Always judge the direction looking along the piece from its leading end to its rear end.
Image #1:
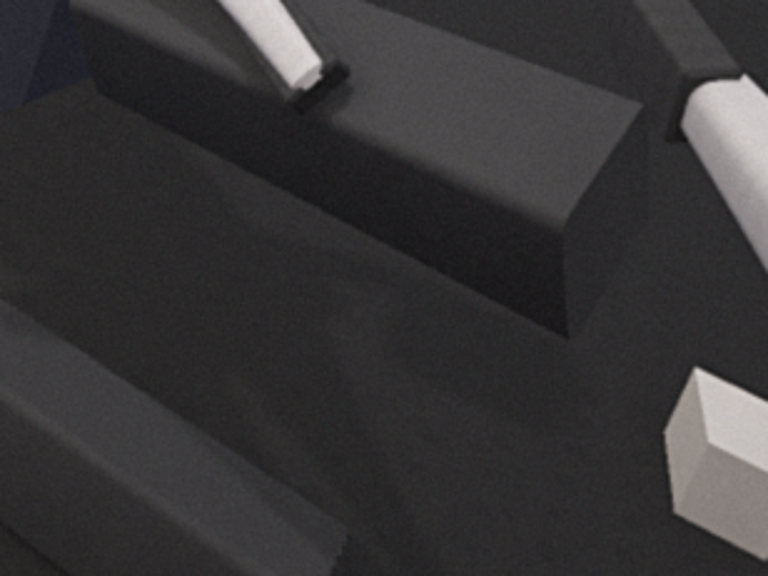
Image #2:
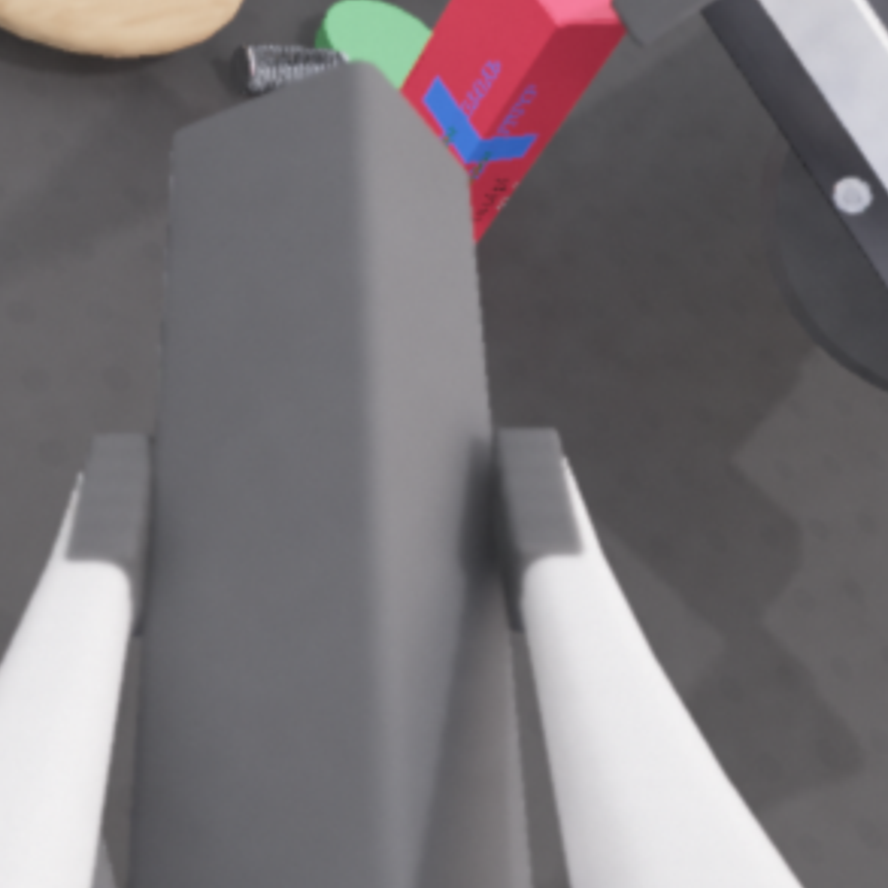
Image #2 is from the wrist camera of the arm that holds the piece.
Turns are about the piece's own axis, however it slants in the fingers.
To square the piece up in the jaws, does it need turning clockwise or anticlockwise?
Anticlockwise
